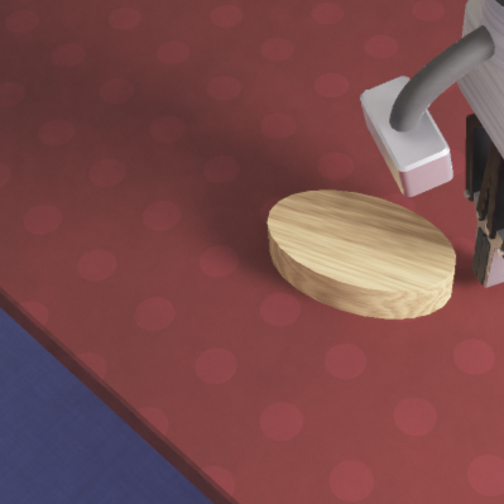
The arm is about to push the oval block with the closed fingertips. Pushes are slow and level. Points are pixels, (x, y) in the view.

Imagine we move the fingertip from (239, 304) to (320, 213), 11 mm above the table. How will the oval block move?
It slides, and turns clockwise by about 40° (seen from above).
